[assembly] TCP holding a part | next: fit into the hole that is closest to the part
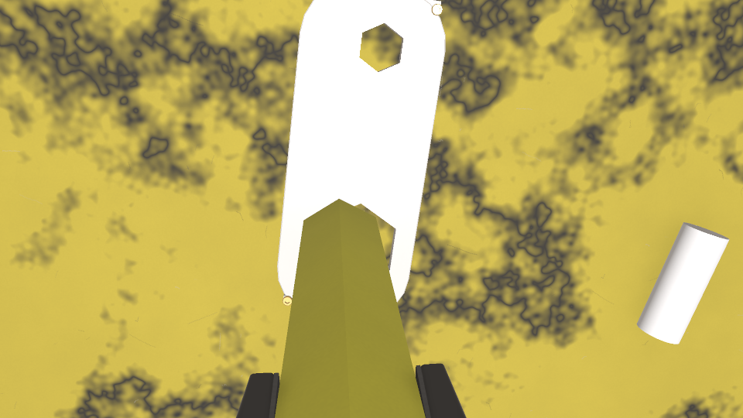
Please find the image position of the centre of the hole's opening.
(355, 245)

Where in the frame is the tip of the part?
(340, 238)

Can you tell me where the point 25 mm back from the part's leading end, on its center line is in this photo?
(341, 264)

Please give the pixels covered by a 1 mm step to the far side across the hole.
2.4

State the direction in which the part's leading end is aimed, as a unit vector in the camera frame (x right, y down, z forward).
[-0.06, -0.29, 0.96]

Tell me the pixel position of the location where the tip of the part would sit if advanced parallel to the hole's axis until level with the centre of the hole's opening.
(340, 225)

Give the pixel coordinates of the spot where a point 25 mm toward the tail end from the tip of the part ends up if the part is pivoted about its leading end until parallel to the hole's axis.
(341, 262)

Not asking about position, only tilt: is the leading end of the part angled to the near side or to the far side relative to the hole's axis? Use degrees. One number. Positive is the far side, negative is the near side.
-1

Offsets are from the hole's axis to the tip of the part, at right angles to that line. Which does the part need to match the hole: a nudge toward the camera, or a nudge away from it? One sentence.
It needs a nudge away from the camera.

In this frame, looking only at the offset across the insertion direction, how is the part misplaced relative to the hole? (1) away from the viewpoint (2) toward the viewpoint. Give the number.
2

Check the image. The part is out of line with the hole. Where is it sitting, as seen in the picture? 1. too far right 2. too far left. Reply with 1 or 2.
2

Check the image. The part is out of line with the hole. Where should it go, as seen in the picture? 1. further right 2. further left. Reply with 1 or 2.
1

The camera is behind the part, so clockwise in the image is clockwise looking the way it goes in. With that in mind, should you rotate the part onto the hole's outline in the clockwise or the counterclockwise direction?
Rotate it in the clockwise direction.
